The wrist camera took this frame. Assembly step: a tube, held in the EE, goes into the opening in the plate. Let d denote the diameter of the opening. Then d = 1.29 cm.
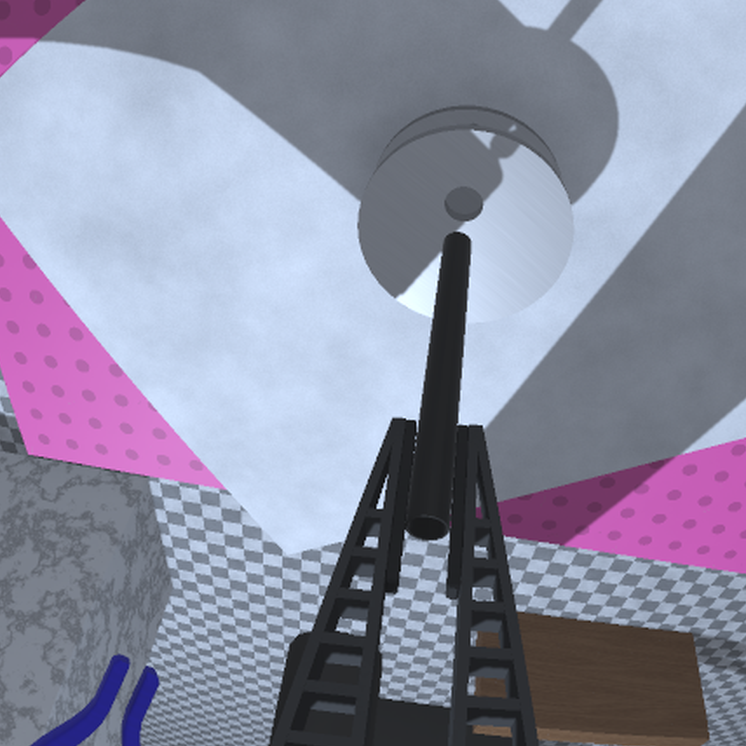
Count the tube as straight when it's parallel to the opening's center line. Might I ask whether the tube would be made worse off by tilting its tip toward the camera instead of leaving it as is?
Yes
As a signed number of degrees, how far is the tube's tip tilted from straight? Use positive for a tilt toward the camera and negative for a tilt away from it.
+6.1°
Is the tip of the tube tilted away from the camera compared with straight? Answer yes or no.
no
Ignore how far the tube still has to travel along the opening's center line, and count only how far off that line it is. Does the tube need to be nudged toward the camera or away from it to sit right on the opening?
Toward it
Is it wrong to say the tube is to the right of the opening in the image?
Yes
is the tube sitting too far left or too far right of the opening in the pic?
too far left
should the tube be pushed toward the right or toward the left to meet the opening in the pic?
toward the right
